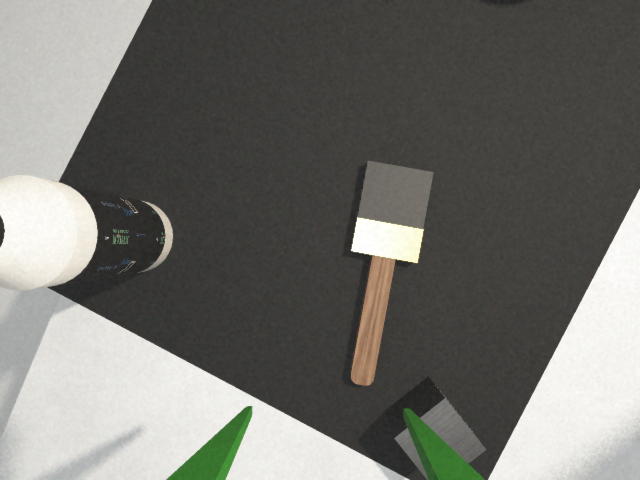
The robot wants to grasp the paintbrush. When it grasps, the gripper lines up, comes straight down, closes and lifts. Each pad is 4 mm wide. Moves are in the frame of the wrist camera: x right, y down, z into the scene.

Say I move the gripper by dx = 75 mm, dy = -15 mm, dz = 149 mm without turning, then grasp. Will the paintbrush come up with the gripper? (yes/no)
no

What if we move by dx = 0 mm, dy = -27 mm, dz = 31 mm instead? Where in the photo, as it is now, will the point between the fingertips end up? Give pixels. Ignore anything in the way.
(326, 326)

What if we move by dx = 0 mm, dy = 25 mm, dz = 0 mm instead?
(327, 475)

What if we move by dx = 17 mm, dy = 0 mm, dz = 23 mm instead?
(364, 390)

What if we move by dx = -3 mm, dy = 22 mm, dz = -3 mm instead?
(319, 471)

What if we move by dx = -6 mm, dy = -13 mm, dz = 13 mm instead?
(312, 367)

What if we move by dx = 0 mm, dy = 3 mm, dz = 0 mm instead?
(327, 418)

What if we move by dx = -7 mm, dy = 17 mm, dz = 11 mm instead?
(311, 439)

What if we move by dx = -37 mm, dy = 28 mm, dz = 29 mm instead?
(248, 444)
